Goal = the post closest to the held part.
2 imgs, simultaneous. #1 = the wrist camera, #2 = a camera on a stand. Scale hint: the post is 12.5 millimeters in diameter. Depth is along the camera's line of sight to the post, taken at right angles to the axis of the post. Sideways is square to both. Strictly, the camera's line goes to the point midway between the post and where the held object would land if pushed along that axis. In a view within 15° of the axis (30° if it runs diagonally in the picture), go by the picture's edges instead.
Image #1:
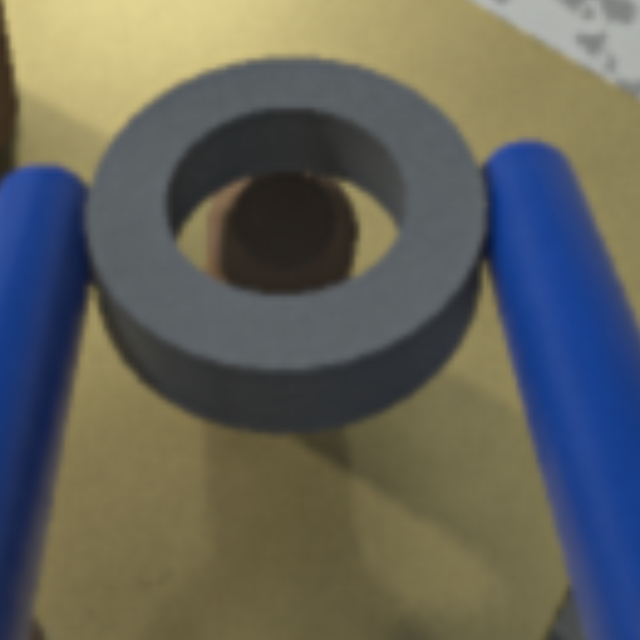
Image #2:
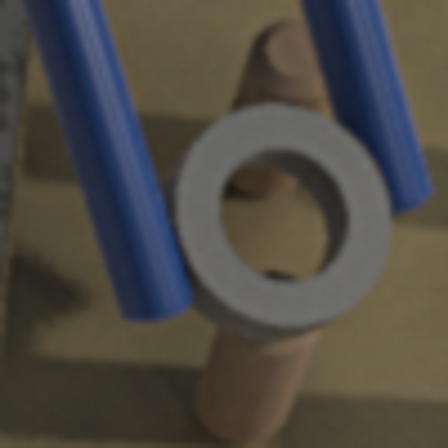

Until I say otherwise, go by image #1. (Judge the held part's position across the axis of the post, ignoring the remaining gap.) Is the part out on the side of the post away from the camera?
No
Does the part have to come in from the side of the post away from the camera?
No
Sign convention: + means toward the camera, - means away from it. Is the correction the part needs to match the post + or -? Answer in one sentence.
The correction is -.
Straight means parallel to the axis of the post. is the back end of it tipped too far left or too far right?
left
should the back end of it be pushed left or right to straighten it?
right
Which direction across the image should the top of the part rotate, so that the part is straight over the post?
Right
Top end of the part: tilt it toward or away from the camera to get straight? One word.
toward
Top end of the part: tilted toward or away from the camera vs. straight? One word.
away
